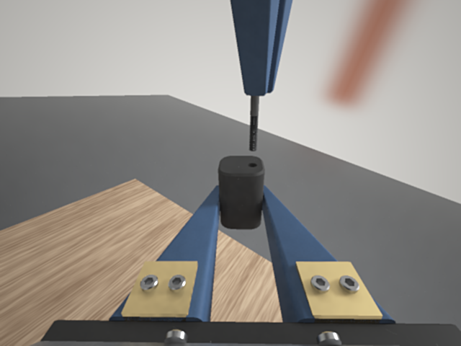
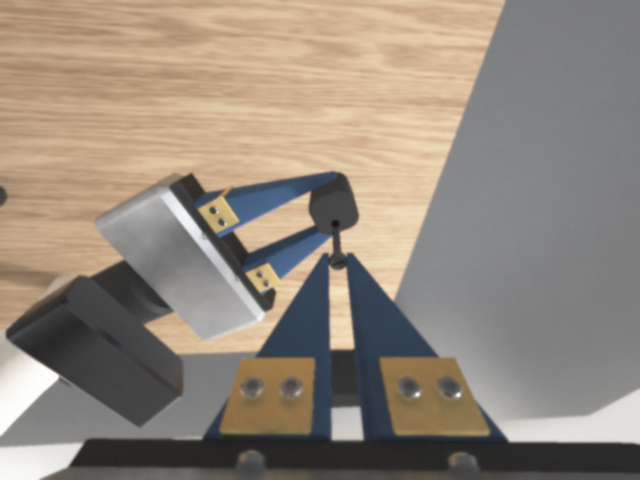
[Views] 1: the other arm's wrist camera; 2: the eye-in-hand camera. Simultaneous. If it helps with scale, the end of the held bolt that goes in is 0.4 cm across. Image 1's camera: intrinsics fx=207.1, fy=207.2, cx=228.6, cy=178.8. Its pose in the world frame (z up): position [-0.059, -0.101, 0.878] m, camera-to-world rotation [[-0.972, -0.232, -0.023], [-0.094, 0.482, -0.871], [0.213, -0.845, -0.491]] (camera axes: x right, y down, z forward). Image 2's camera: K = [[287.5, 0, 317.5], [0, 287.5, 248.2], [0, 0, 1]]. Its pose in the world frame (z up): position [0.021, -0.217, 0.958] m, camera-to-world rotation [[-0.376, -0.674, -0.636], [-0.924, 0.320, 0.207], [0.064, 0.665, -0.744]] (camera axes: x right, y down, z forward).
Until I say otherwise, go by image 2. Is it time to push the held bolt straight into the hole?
Yes. It's lined up and straight, so guide it straight in.
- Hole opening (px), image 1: [252, 165]
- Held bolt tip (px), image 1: [252, 149]
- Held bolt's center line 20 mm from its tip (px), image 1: [254, 107]
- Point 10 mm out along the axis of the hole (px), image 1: [253, 146]
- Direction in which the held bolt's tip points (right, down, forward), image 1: [0.02, 0.88, 0.48]
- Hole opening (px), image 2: [335, 224]
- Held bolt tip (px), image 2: [335, 230]
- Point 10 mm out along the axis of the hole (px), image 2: [336, 232]
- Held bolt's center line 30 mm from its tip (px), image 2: [338, 261]
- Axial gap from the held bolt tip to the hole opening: 8.2 mm
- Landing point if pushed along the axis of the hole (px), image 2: [335, 224]
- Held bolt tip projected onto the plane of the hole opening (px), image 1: [252, 165]
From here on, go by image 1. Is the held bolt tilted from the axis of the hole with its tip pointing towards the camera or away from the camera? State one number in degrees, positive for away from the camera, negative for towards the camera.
0.0
